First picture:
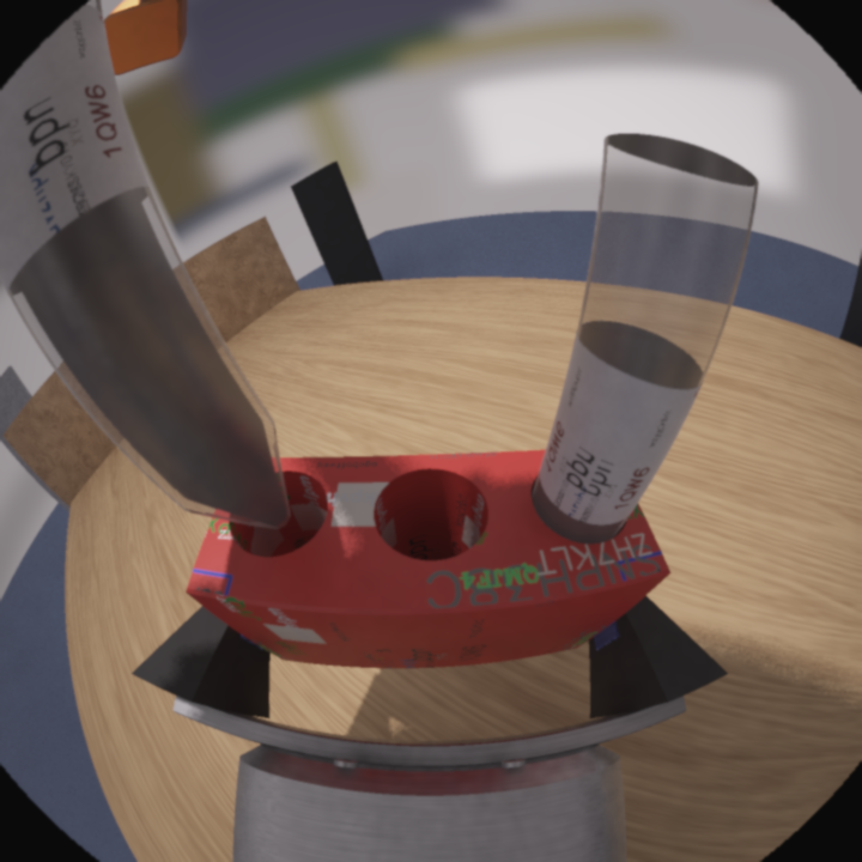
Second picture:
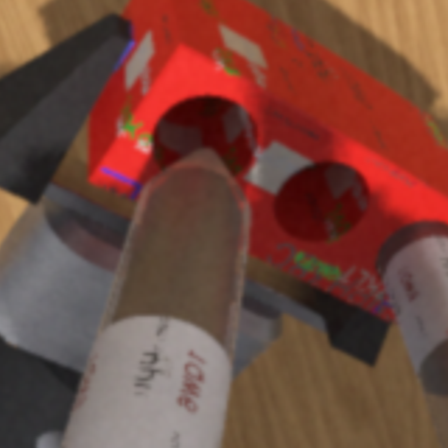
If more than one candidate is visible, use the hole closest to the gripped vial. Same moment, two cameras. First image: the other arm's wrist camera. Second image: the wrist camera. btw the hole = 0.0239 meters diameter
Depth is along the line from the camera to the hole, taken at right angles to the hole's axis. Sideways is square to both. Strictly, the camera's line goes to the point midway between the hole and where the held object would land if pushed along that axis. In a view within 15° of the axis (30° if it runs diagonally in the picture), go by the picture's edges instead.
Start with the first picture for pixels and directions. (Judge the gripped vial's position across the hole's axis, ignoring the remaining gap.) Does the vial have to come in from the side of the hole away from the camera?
No
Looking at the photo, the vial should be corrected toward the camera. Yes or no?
No
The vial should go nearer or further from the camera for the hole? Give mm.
Further, 4 mm.
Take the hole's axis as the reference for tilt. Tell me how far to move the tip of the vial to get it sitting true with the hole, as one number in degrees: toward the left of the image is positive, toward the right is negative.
13°
